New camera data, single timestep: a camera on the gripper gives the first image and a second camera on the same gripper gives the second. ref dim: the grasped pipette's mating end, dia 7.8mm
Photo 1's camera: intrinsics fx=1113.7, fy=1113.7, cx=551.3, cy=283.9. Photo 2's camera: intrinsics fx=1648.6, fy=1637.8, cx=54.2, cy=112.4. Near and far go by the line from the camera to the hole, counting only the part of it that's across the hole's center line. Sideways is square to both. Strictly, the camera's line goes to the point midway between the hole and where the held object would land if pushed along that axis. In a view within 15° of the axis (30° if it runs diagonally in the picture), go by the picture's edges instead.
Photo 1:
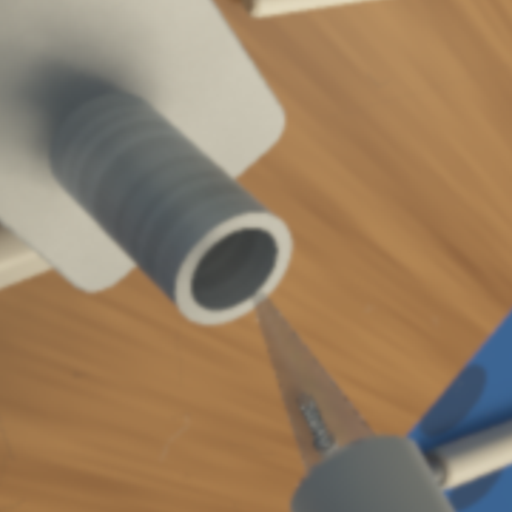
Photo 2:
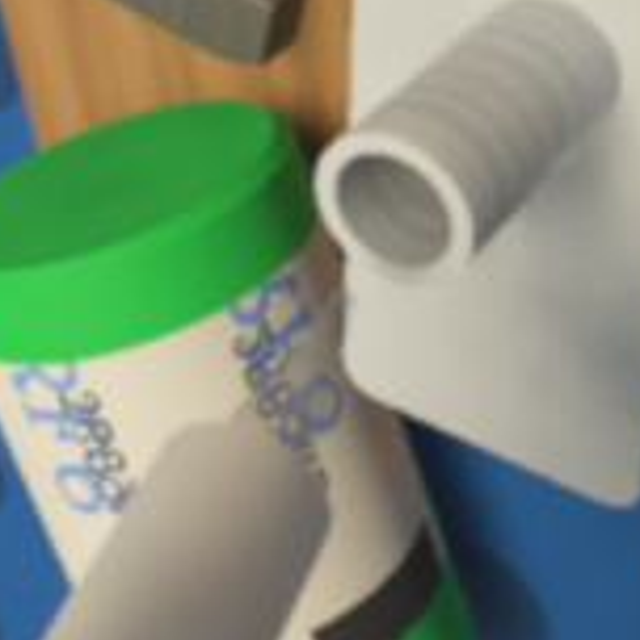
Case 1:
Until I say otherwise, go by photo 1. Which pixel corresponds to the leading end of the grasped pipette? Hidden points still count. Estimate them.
(258, 296)

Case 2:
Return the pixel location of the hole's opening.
(235, 269)

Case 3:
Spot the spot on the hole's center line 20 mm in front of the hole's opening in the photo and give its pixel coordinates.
(346, 377)

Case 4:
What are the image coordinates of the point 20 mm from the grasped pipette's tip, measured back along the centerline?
(338, 448)

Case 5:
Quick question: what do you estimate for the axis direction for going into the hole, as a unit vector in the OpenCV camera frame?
[-0.70, -0.55, 0.46]

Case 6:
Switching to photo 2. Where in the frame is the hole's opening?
(391, 211)

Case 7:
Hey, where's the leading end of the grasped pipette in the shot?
(346, 297)

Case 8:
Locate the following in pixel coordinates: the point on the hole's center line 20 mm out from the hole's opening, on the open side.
(252, 342)

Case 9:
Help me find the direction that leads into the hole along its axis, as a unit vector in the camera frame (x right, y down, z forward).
[0.65, -0.46, 0.61]

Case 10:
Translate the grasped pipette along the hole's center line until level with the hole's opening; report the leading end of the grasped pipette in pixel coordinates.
(396, 249)

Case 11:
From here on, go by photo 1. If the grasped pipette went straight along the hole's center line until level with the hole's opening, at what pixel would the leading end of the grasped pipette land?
(216, 256)

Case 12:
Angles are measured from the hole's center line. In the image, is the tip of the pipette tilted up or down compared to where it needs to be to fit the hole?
up

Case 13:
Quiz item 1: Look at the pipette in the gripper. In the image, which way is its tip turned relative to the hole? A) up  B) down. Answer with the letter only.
A

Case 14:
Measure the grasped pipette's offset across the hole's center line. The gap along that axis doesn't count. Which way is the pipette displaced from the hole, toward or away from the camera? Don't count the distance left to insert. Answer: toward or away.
toward

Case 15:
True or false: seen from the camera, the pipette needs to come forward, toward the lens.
False

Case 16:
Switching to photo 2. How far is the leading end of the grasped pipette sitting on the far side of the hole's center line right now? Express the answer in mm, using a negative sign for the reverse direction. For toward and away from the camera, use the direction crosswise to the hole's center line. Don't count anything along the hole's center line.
2.8
